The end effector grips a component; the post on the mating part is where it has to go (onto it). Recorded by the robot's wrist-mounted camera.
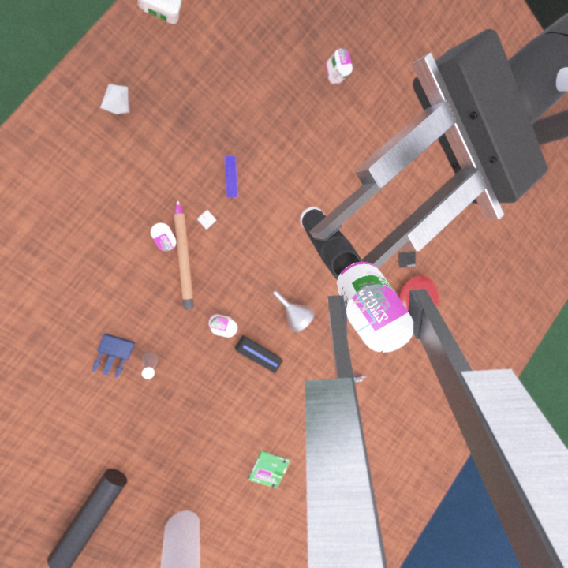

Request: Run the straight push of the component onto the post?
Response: Not yet. Tilt the component's tail end 5° right, pivoting on its leading end. Then guide it straight on.
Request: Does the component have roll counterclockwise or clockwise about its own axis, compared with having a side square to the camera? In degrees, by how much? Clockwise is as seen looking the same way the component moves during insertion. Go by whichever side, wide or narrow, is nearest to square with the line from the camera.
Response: Counterclockwise, 5°
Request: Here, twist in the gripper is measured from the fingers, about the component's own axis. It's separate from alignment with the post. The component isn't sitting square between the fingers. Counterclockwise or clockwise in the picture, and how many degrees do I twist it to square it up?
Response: Clockwise, 29°
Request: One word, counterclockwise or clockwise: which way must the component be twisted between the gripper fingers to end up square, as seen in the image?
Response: clockwise
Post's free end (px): (350, 272)
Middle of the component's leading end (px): (365, 292)
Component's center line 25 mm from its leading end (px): (378, 314)
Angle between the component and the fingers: 10°
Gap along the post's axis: 28.6 mm
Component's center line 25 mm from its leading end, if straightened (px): (382, 314)
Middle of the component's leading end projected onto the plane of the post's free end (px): (351, 272)
